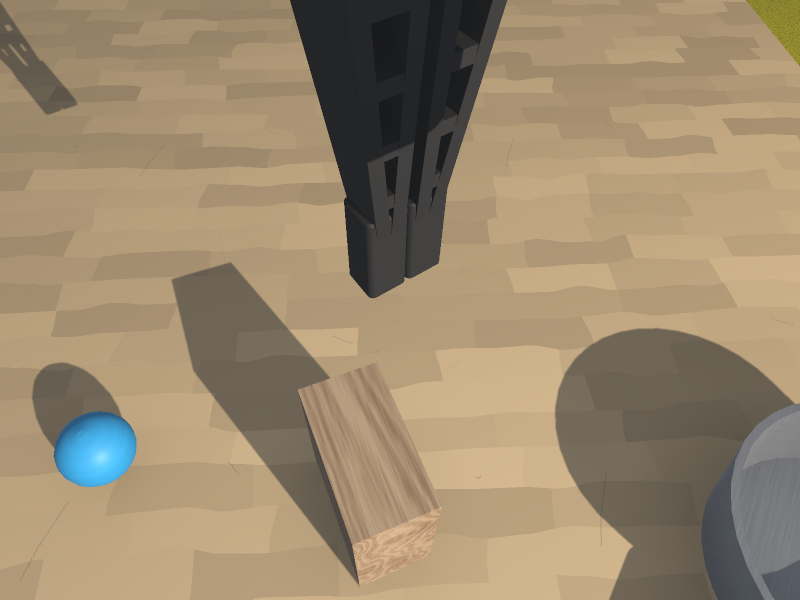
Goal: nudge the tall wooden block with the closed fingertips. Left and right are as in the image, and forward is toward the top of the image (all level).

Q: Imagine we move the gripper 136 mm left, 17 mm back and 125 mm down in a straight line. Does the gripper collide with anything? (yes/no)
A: no
